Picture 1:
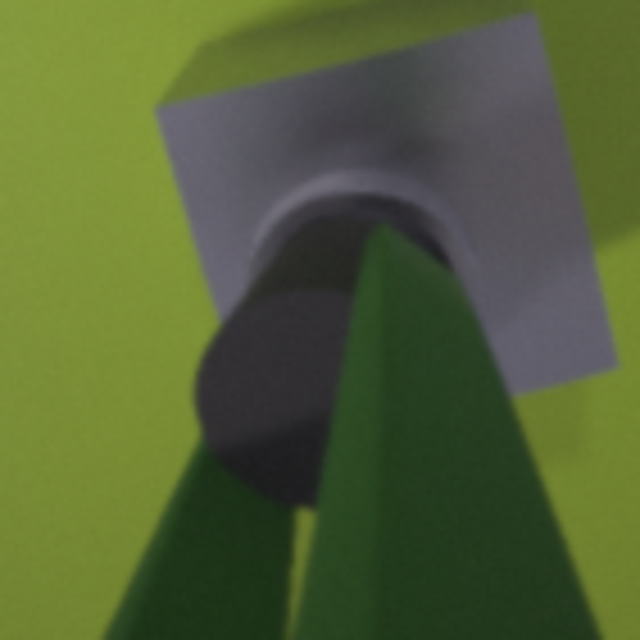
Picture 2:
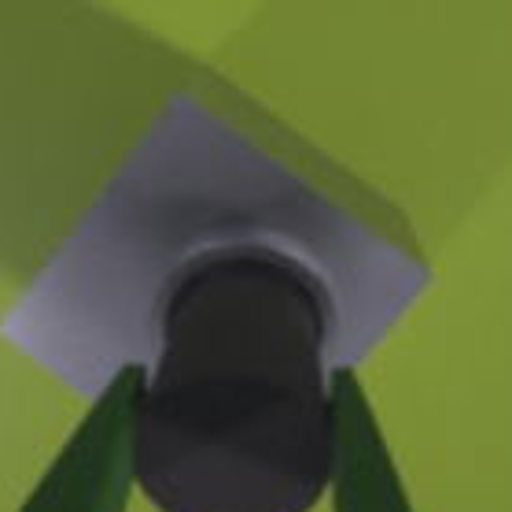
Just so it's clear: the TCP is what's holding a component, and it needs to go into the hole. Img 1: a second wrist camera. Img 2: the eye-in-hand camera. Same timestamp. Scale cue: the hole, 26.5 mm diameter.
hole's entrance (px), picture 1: [361, 299]
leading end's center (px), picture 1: [352, 299]
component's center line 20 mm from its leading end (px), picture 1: [334, 355]
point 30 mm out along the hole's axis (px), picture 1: [353, 403]
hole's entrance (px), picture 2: [243, 331]
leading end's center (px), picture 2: [244, 341]
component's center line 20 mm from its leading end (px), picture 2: [237, 404]
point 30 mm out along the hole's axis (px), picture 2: [233, 411]
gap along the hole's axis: 1 mm
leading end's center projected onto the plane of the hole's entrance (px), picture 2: [244, 338]
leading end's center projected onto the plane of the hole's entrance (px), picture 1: [353, 295]

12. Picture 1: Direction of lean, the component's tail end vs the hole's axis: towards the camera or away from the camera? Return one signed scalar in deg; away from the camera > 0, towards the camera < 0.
-3

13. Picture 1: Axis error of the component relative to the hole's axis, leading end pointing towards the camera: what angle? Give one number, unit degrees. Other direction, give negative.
-3

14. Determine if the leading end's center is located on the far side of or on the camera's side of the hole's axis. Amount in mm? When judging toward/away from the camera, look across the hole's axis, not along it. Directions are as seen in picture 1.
1 mm to the camera's side

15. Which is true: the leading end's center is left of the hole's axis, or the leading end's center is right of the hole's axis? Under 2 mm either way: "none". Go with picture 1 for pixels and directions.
none

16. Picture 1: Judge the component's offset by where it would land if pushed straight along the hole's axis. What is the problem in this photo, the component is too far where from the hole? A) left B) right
A

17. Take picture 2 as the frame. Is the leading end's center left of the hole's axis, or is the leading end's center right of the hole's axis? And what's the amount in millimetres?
0 mm

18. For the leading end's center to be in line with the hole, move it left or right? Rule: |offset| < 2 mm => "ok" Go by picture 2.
ok
